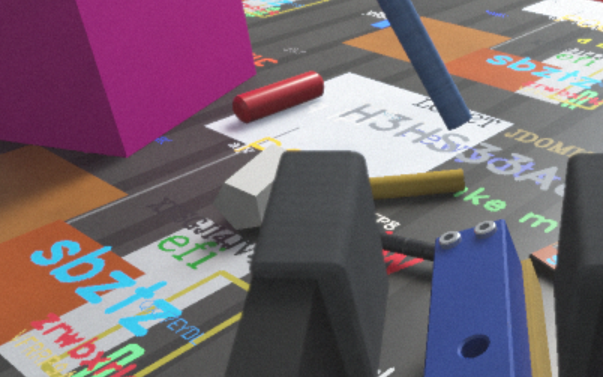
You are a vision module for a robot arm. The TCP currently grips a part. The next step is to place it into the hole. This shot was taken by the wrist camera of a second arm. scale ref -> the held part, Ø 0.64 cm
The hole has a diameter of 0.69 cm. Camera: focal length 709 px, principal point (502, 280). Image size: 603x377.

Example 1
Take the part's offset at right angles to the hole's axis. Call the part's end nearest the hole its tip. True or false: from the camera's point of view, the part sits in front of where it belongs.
False

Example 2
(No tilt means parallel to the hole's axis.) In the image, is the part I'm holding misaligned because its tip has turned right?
Yes

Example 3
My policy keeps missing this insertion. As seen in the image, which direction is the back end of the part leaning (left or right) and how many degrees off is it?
Left, 7 degrees

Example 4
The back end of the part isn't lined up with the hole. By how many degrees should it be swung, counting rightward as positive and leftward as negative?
+7°

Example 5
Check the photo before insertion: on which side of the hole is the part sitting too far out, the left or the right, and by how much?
The right, 17.0 mm

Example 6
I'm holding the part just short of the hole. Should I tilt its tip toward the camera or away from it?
Away from the camera.

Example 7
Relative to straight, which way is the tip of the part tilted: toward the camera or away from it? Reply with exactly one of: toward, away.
toward
